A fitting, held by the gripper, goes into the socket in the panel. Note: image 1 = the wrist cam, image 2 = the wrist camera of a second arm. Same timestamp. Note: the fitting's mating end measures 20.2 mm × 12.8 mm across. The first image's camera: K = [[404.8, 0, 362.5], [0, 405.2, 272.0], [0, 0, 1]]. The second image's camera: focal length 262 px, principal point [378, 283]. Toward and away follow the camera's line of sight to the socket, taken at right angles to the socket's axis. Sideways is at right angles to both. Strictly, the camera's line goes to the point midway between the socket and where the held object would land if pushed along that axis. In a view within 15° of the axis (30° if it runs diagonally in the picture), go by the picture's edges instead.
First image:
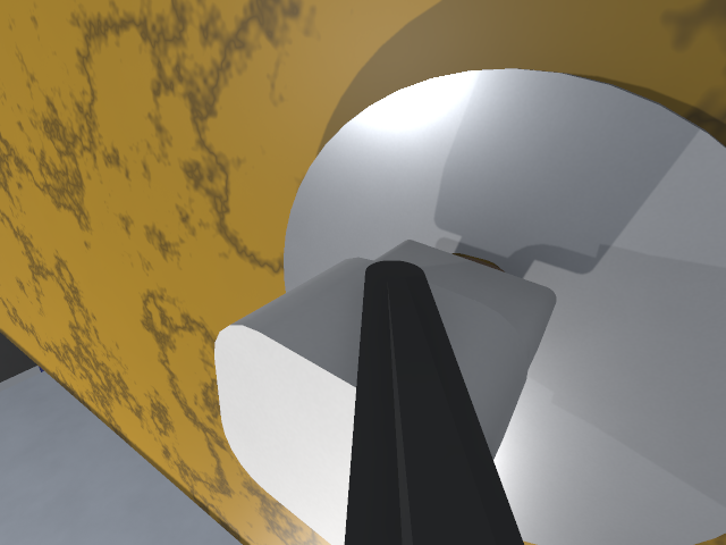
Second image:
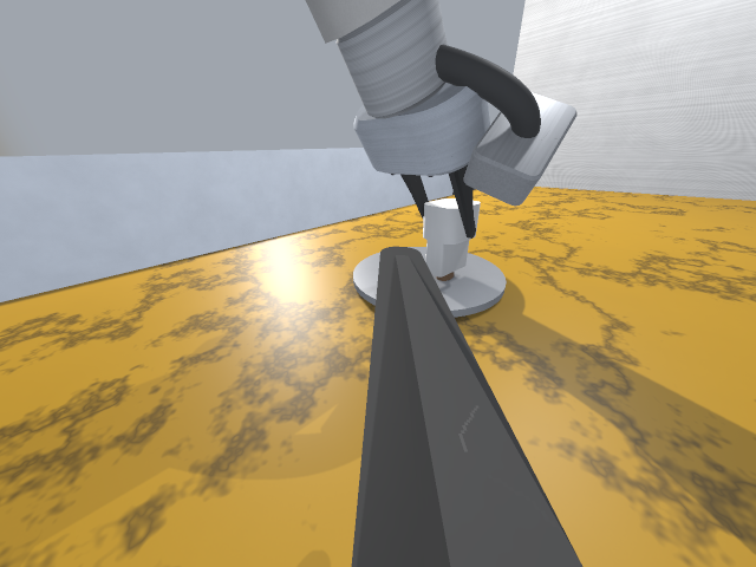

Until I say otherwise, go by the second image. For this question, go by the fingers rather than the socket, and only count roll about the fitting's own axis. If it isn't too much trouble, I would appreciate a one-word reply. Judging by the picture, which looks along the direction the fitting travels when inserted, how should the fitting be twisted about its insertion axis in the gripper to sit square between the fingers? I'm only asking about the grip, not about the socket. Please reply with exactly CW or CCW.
CCW
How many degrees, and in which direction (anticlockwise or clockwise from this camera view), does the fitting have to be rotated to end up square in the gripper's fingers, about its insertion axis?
5°, anticlockwise
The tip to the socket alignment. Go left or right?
right
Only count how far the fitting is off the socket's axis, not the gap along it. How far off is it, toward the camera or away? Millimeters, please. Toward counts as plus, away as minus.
+2.1 mm
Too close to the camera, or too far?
Too close.
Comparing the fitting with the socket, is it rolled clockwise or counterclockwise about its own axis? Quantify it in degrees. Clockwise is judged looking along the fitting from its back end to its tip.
clockwise, 5°
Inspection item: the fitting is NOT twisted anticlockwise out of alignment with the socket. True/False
True
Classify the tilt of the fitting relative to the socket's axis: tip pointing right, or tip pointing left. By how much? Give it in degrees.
0°
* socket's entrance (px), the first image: [470, 277]
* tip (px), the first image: [478, 280]
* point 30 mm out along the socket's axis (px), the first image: [425, 324]
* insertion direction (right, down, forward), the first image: [0.56, -0.36, 0.75]
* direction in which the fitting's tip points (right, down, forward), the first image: [0.56, -0.36, 0.75]
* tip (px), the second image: [444, 277]
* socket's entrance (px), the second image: [446, 276]
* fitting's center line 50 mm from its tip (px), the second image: [449, 229]
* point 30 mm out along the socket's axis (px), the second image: [449, 249]
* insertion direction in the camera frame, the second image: [0.03, 0.89, 0.46]
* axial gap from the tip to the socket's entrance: 0.1 mm
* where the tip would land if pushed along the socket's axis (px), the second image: [444, 277]
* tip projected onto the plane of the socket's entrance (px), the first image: [478, 280]
